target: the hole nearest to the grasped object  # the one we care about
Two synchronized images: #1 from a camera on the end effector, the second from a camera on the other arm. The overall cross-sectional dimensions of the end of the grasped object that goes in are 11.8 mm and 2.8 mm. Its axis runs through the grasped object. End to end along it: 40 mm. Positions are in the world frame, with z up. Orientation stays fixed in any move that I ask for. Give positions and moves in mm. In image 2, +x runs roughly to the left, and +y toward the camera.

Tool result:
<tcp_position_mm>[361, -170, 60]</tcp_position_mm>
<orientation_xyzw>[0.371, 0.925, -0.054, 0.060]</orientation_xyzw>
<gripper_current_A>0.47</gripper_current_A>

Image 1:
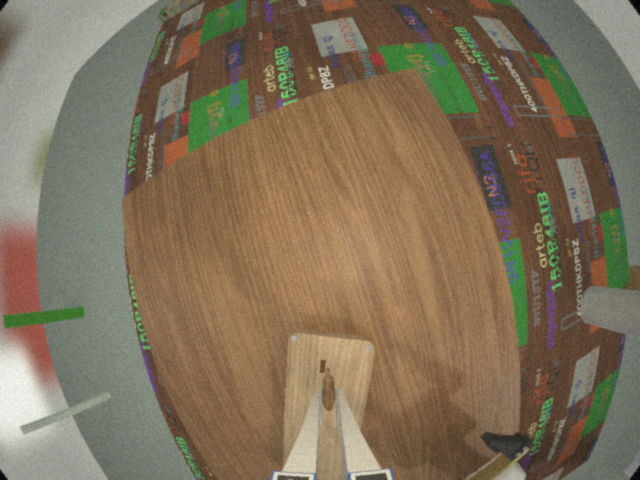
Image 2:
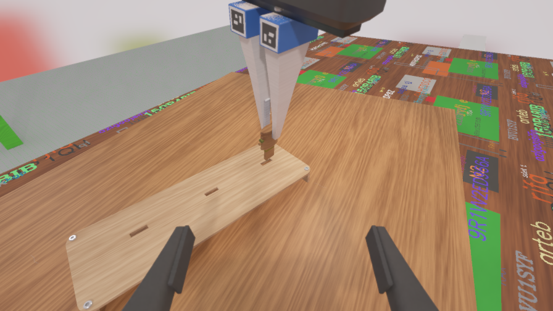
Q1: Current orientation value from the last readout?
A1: [0.371, 0.925, -0.054, 0.060]

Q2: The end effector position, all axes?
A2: [361, -170, 60]

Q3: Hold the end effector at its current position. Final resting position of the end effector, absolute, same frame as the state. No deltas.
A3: [361, -170, 60]
